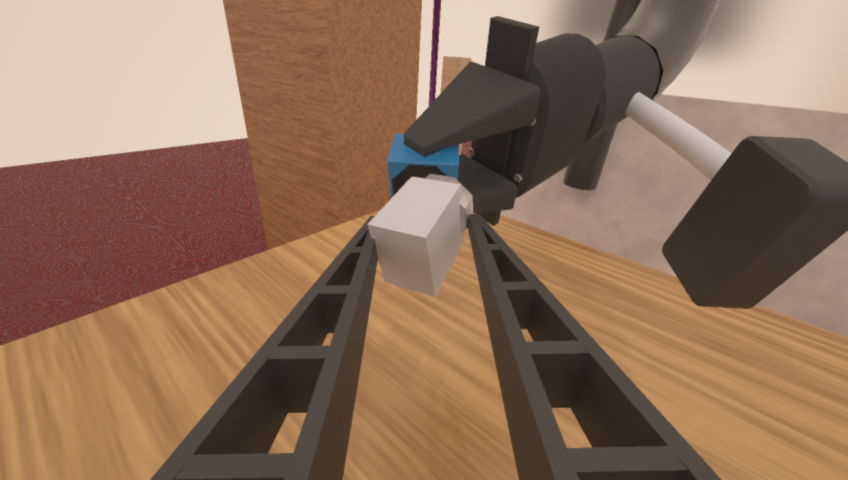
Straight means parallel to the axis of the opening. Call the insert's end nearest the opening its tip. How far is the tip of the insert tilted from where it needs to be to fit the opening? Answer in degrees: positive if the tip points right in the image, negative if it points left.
+21°
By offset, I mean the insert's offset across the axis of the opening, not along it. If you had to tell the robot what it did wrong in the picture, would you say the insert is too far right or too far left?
I'd say it's too far right.
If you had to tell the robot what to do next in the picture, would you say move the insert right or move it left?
I'd say move it left.
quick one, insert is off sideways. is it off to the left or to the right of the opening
to the right
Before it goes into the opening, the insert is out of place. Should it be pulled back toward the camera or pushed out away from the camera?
Pushed out
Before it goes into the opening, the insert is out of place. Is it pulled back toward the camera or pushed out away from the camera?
Pulled back
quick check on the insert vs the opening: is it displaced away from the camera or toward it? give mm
toward the camera, 4.3 mm
